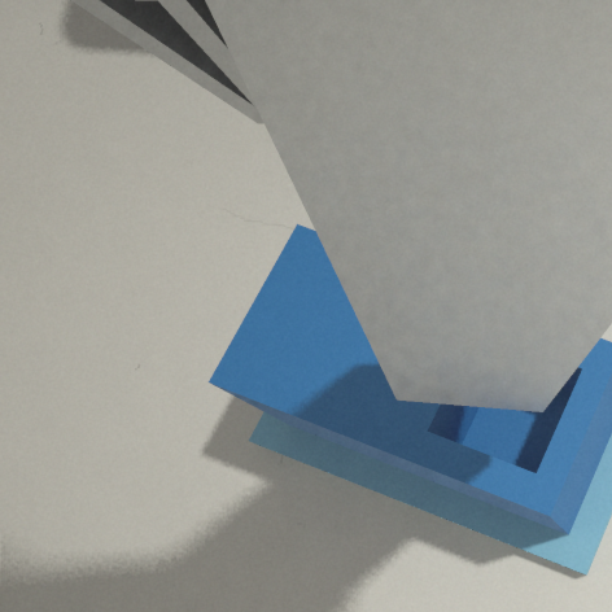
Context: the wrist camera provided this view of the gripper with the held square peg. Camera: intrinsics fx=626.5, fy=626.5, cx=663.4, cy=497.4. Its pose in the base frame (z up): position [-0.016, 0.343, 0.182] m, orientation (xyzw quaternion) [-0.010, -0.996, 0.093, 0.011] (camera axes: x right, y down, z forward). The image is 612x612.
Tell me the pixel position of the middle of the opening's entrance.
[505, 399]
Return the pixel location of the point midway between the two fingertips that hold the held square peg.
[556, 49]
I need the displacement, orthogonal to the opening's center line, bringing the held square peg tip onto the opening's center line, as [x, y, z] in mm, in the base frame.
[0.3, 2.4, 0.0]
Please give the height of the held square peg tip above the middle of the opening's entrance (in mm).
27.9 mm
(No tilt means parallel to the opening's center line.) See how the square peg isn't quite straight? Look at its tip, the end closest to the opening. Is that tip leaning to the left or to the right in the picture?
Left
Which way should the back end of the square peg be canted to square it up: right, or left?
It should be canted left.
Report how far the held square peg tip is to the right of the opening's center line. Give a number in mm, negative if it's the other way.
0.3
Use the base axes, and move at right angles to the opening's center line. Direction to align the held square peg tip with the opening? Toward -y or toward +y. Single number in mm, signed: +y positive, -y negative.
2.4
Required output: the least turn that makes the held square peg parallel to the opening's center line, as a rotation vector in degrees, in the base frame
[8, 17, 0]
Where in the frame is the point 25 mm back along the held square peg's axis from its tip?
[479, 294]
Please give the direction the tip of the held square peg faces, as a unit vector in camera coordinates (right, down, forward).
[-0.31, 0.04, 0.95]
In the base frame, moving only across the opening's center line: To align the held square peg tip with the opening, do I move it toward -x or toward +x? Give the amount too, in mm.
+x, 0.3 mm
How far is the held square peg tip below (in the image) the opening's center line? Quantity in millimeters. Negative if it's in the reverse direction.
-2.4
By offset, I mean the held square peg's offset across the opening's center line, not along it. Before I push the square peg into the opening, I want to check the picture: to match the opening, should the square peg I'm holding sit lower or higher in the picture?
lower
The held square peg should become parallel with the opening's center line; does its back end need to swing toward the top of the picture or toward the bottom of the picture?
up
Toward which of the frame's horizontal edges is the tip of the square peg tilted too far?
Toward the top edge
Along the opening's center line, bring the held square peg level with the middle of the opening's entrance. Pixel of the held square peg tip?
[507, 390]
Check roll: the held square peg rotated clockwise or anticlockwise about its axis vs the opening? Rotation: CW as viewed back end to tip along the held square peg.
anticlockwise
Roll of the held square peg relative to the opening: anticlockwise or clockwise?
anticlockwise
